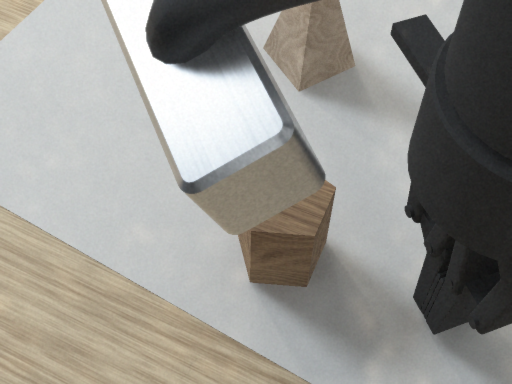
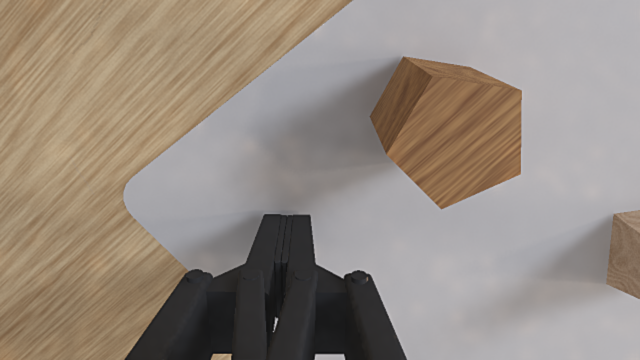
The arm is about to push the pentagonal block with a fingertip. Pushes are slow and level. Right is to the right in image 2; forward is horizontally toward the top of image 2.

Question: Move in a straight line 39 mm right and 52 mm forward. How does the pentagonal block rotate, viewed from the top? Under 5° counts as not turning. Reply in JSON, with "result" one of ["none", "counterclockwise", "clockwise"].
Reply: {"result": "clockwise"}

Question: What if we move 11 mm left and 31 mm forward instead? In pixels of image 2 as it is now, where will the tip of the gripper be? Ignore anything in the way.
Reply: (252, 161)

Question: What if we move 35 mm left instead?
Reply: (193, 240)

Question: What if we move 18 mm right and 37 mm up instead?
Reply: (341, 302)
